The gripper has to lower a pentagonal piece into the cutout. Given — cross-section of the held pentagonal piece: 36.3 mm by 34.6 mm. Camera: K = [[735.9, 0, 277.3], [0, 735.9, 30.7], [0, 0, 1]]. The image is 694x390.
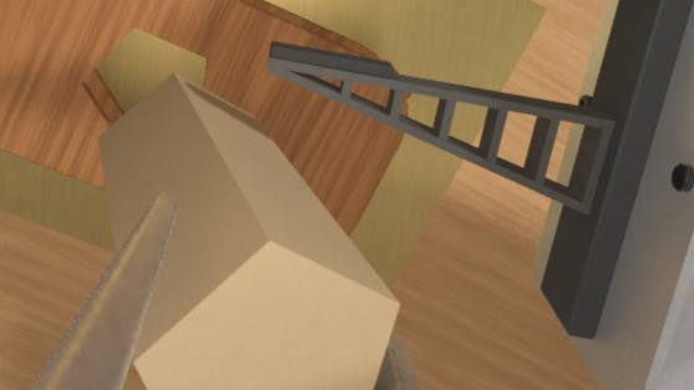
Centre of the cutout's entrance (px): (149, 90)
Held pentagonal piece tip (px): (179, 150)
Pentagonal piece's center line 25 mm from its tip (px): (199, 196)
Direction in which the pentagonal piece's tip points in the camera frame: [-0.29, -0.22, 0.93]
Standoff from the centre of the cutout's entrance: 43 mm
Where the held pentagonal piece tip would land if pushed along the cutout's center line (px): (187, 92)
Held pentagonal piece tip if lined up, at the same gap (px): (132, 148)
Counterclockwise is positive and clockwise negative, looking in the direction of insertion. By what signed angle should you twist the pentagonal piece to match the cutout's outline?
+8°
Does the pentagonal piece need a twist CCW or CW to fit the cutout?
It needs an 8° twist CCW.
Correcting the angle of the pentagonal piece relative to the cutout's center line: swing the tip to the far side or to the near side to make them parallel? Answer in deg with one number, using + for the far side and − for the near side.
-3
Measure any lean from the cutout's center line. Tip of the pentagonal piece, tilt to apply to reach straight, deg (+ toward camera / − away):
3°
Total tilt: 12 deg
